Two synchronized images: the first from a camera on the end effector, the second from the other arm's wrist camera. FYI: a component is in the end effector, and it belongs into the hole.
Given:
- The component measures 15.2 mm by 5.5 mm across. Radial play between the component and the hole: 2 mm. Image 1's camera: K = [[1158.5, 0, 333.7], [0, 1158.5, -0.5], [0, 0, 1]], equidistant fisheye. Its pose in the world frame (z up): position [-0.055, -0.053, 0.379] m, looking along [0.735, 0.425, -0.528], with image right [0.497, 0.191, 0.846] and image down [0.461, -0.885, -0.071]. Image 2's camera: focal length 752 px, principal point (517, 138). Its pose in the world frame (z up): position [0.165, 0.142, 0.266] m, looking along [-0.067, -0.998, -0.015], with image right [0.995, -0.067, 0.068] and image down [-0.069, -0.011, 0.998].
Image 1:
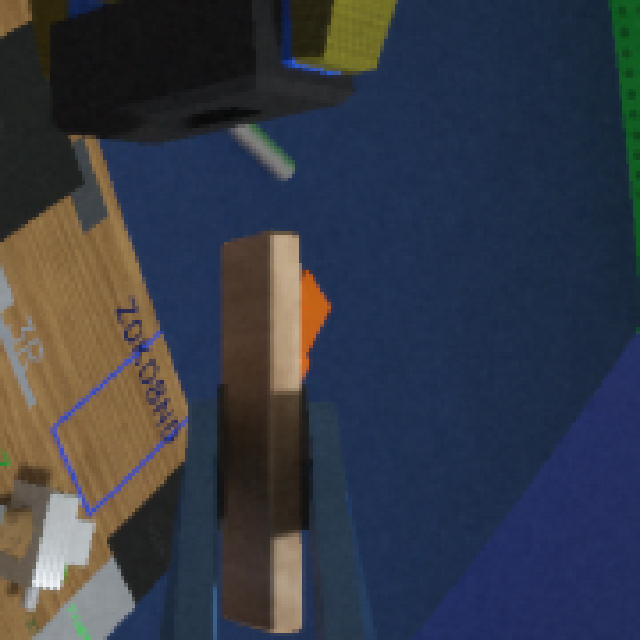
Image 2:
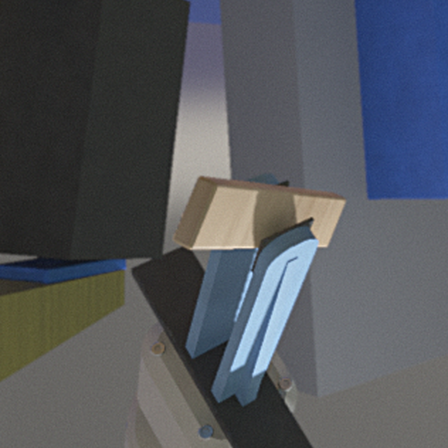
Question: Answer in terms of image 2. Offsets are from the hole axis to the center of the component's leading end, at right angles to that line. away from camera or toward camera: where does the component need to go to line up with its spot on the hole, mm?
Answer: toward camera, 3.2 mm
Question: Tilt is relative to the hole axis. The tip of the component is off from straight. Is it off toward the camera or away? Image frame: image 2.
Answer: toward
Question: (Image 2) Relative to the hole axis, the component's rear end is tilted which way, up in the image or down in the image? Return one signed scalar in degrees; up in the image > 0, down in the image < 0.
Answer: 0
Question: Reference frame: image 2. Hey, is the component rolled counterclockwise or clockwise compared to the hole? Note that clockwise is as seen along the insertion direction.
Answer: Counterclockwise
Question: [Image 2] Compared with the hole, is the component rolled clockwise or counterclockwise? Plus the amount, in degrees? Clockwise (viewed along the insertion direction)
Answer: 20 degrees counterclockwise
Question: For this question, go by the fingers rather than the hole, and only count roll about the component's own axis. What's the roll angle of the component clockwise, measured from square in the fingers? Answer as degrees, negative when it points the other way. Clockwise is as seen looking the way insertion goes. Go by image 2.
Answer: +29
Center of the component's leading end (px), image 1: (260, 237)
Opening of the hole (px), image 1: (206, 119)
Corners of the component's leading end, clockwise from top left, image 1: (226, 242), (271, 229), (295, 232), (249, 244)
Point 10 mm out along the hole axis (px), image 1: (210, 178)
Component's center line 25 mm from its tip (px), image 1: (259, 399)
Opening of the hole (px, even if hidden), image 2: (132, 136)
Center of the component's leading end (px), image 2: (193, 212)
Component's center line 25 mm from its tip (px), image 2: (260, 215)
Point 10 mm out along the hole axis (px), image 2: (174, 144)
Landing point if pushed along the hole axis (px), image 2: (107, 206)
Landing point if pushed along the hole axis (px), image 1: (250, 102)
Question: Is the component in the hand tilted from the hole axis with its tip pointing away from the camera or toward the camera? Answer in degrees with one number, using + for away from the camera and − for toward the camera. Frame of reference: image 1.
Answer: +5
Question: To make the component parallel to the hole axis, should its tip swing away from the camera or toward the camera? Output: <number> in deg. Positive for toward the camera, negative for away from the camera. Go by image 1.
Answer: +5
